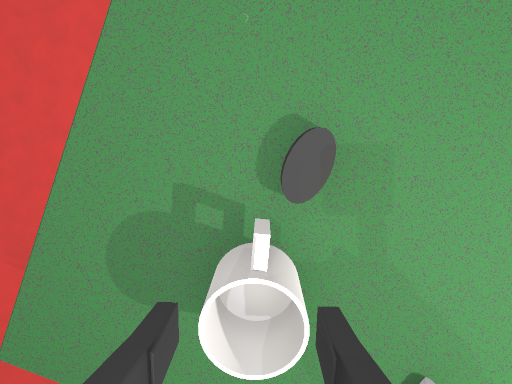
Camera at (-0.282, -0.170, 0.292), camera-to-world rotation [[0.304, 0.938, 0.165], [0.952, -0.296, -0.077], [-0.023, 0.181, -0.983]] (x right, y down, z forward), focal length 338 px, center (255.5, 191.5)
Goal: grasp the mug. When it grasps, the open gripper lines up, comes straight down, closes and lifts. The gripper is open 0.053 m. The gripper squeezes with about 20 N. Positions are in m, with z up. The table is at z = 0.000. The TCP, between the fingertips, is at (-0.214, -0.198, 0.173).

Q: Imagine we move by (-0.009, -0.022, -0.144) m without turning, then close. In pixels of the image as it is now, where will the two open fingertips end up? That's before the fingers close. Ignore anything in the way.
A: (193, 219) and (259, 220)

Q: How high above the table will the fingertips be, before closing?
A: 0.029 m

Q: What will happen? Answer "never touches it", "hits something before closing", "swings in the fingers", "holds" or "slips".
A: hits something before closing
